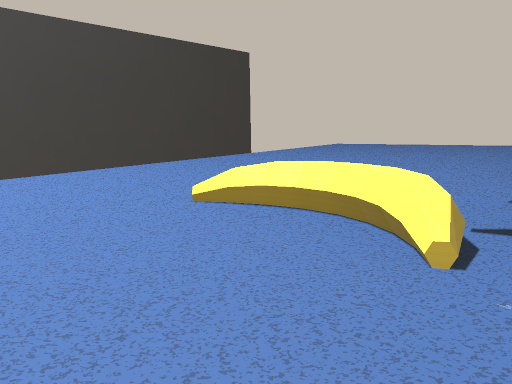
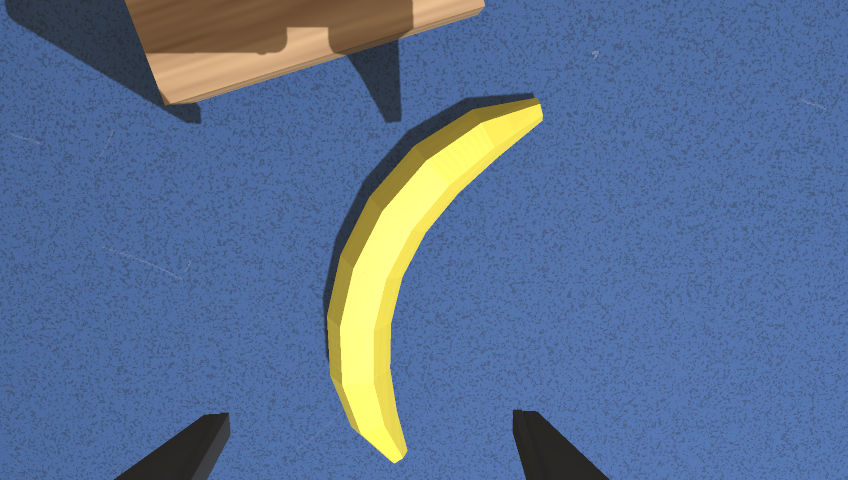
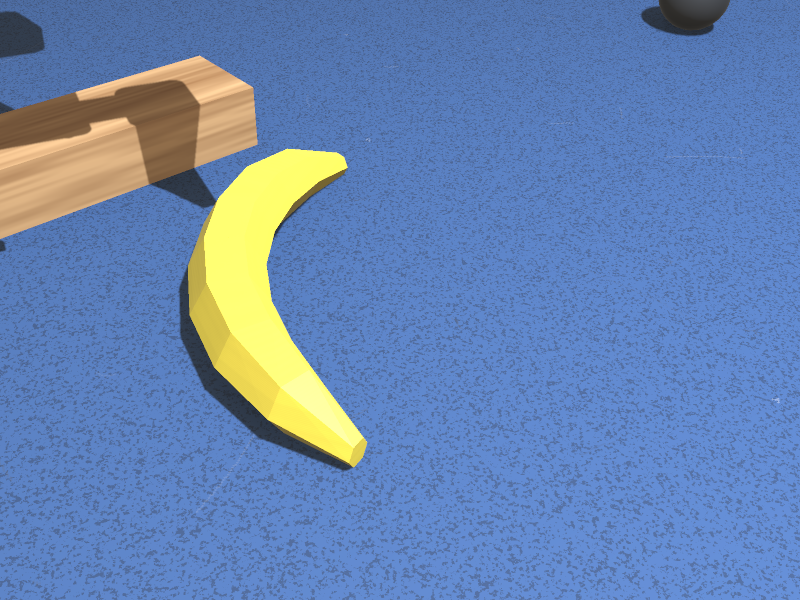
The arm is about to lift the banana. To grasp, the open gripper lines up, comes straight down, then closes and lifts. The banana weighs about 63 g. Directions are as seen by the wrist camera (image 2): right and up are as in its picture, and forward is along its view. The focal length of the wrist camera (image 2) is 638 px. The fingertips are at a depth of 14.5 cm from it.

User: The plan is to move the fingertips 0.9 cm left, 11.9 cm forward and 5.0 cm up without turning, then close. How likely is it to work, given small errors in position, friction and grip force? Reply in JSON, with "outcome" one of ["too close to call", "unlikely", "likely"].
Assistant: {"outcome": "likely"}
